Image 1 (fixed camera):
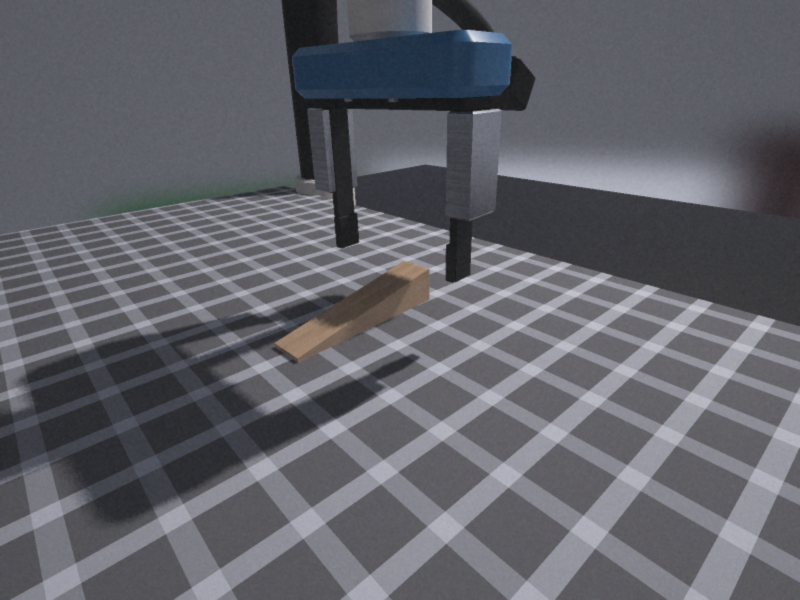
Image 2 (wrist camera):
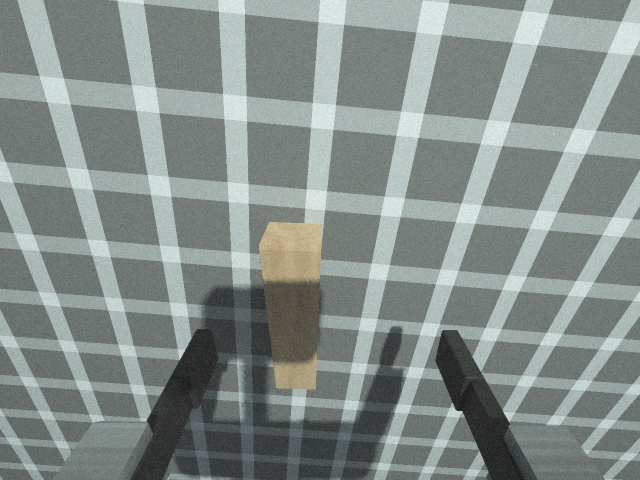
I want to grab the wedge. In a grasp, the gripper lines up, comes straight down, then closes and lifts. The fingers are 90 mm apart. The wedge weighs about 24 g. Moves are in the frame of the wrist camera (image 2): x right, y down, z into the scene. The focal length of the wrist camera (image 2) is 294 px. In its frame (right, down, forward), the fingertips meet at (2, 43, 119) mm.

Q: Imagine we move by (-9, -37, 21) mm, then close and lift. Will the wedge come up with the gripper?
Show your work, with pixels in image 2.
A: Open fingertips: (212, 252) and (402, 252)
Their height above the table: 8 mm
Way in: clear.
The fingers overlap it by 16 mm from their tips.
Width at the pads: 26 mm
Once gripped, the pads press on it head-on.
Weight: about 24 g
Center of mass: (294, 304), 31 mm horizontally from the middle of where it's gripped
The pads can hold that.
Answer: Yes.

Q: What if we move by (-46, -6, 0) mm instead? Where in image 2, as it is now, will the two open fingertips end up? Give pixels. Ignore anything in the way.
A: (103, 330) and (324, 330)

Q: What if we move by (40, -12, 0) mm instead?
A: (313, 314) and (536, 314)

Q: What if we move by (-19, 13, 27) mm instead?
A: (196, 351) and (376, 352)

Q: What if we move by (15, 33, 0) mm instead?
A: (251, 426) and (474, 428)

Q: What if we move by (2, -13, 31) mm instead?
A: (242, 298) and (418, 298)

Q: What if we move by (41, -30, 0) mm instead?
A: (316, 270) and (539, 269)

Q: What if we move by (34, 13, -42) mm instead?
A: (286, 450) and (632, 454)

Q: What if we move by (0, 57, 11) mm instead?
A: (224, 464) and (428, 467)
